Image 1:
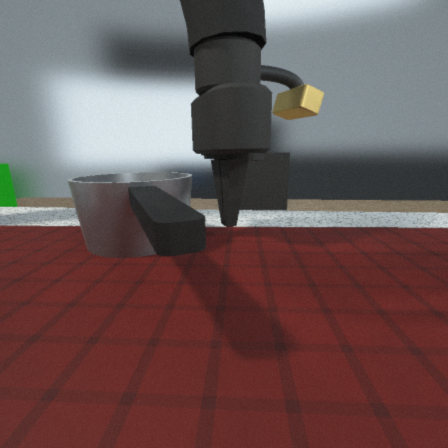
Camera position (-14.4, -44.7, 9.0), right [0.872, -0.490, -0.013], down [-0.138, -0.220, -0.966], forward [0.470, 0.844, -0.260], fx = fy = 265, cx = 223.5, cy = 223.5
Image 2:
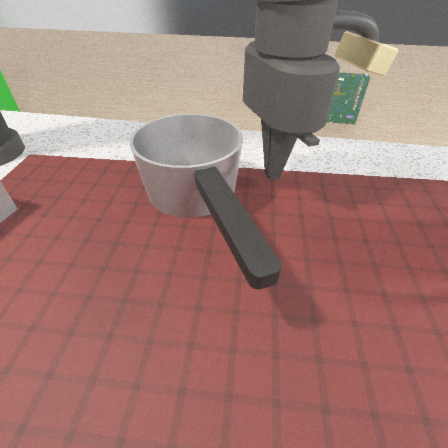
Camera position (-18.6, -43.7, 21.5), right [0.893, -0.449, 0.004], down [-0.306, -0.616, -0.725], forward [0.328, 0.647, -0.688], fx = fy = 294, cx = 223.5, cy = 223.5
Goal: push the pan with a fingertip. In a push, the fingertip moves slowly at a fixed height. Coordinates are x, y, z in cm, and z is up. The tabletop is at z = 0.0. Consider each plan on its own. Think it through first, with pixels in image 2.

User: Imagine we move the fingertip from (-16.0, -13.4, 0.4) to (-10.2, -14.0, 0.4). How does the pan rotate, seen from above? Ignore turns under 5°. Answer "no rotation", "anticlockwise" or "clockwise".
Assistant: Center of mass: (192, 173)
Path: (127, 188) to (176, 178)
Looking along the push, its line passes 3.0 cm left of the center of mass.
Pushing on the left turns it clockwise.
Answer: clockwise

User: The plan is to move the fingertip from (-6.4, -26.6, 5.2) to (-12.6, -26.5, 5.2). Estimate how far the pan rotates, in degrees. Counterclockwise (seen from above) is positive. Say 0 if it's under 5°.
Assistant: Center of mass: (192, 173)
Path: (258, 196) to (193, 216)
Looking along the push, its line passes 9.4 cm left of the center of mass.
Pushing on the left turns it clockwise.
Answer: -24
